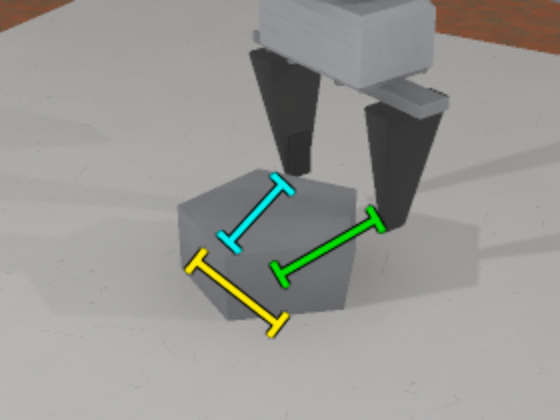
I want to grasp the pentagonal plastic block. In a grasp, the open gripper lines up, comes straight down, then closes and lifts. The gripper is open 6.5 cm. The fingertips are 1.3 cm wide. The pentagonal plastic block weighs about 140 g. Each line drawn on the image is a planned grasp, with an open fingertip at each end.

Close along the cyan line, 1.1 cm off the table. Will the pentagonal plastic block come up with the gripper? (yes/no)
no
